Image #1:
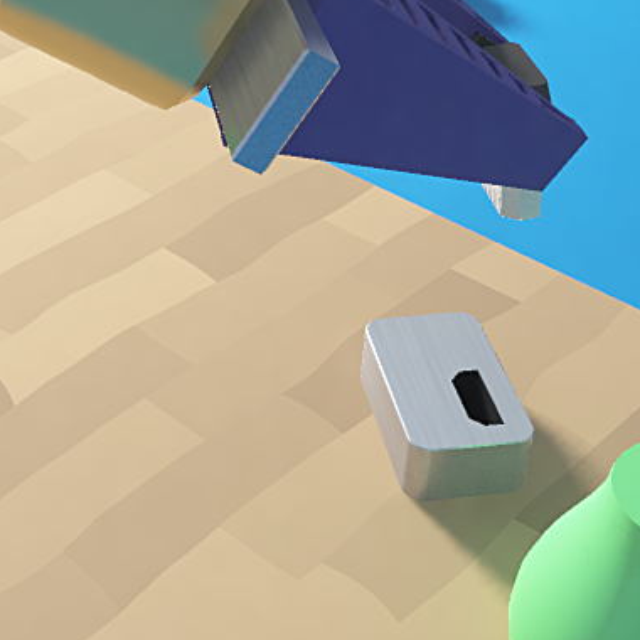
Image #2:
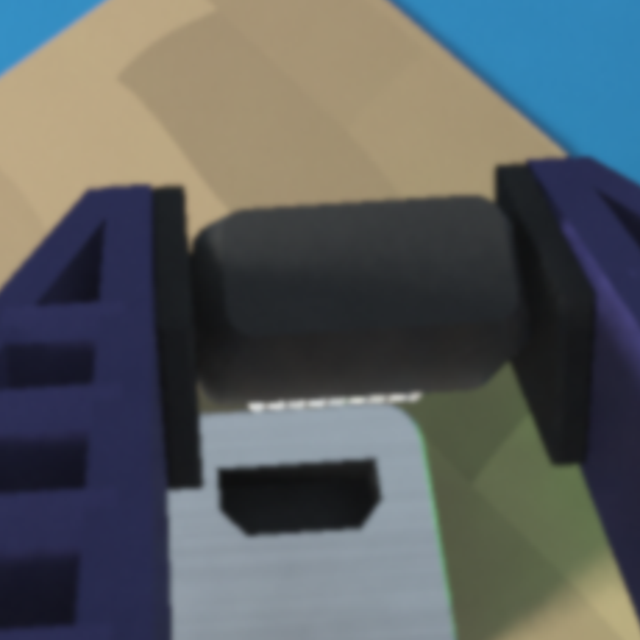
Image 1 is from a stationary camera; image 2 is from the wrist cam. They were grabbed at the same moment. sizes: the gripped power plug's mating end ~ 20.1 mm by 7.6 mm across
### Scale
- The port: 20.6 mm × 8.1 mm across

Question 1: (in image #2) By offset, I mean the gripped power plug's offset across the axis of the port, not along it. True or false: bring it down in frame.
False
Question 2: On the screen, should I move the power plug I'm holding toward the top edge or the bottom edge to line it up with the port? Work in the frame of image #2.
top
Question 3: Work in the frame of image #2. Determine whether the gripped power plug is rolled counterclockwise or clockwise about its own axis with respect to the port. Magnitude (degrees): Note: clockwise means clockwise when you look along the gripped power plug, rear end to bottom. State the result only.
0°
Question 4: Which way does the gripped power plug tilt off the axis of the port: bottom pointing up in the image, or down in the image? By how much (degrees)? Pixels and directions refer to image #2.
6° up
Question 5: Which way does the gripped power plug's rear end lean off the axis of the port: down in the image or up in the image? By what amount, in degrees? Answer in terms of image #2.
6° down
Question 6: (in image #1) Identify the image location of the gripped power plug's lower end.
x=506, y=195
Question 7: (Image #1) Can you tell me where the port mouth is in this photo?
x=475, y=397
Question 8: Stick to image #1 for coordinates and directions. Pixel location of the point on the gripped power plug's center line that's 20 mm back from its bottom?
x=510, y=115
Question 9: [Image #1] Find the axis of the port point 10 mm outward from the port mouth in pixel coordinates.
x=480, y=366
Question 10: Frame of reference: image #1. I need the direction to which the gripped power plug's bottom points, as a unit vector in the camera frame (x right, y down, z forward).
[0.12, 0.78, 0.62]
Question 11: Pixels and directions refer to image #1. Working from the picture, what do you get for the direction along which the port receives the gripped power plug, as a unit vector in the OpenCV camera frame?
[0.01, 0.79, 0.61]
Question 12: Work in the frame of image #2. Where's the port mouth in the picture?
x=300, y=497
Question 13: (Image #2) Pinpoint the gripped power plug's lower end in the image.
x=329, y=358
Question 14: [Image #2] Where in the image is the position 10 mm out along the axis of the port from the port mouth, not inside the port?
x=303, y=478
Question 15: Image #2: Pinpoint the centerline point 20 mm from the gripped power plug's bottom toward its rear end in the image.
x=350, y=305
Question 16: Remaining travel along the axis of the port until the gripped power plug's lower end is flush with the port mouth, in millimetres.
59.5 mm
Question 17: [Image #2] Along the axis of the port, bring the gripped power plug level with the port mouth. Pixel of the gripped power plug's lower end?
x=301, y=508
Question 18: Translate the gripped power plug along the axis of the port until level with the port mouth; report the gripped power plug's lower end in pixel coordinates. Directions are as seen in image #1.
x=470, y=398
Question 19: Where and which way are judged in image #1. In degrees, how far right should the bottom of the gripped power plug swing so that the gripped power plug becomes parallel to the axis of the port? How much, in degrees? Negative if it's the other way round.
-6
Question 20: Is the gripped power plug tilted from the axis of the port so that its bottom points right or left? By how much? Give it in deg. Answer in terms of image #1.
6° right
